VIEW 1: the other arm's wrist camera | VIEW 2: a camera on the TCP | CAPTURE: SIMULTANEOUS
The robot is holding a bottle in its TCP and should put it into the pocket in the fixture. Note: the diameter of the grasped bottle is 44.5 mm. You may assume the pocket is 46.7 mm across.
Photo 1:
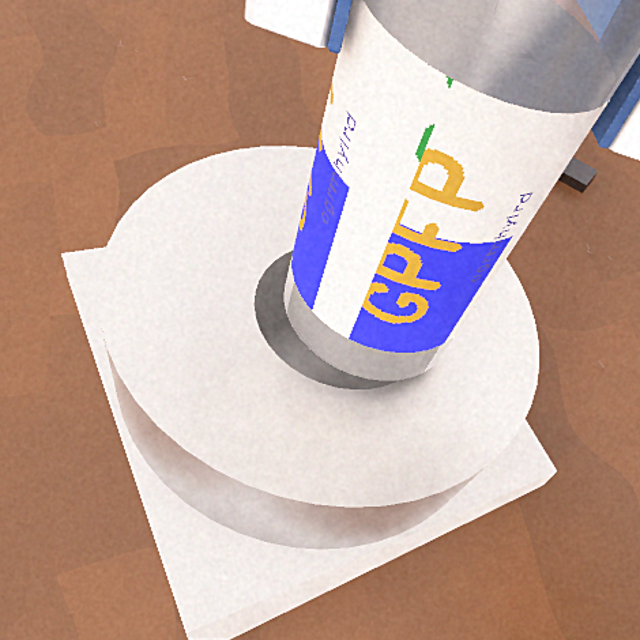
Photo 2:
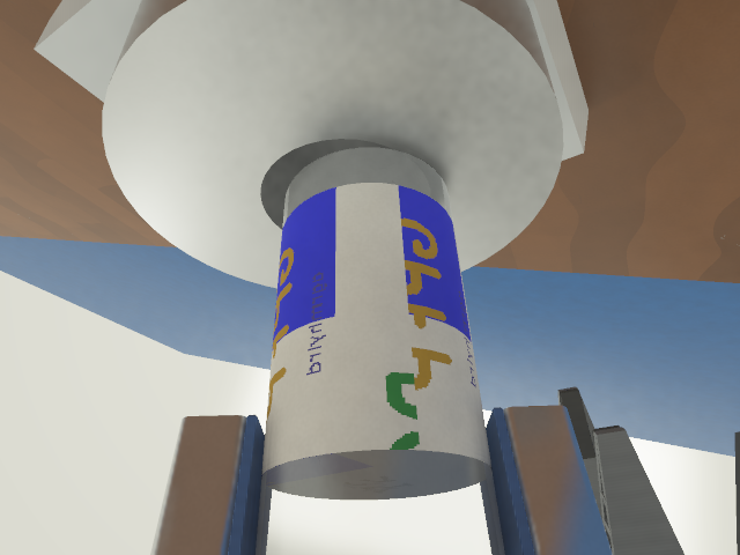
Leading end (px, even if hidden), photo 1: (368, 313)
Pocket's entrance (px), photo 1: (345, 312)
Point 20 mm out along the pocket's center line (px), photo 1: (364, 258)
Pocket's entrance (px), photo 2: (346, 202)
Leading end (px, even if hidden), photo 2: (367, 204)
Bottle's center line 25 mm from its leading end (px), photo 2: (369, 280)
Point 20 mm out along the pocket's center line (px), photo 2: (345, 263)
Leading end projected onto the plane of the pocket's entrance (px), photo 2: (366, 201)
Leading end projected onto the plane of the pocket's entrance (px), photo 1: (367, 315)
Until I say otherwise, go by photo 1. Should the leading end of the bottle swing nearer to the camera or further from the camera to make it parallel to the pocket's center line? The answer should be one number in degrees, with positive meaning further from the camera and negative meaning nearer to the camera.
2.6
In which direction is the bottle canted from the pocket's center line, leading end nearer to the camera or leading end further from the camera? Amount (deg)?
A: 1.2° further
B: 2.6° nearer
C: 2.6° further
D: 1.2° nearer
B
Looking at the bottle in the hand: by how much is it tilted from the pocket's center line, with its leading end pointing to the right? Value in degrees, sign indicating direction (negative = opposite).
-0.7
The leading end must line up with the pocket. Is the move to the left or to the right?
Left
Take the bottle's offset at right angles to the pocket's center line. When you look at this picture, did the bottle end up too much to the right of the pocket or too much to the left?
right
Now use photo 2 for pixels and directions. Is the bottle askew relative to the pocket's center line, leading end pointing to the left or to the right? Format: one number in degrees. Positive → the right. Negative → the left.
-1.1
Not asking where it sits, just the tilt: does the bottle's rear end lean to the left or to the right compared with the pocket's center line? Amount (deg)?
Right, 1.1°
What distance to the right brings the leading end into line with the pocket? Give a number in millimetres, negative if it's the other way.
-5.7
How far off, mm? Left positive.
-5.7 mm
